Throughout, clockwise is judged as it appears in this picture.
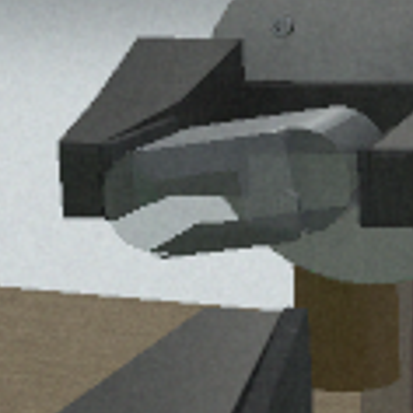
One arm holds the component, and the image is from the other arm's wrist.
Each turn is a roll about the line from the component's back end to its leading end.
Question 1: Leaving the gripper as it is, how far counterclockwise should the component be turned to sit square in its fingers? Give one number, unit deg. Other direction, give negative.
-9

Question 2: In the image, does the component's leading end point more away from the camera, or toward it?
toward
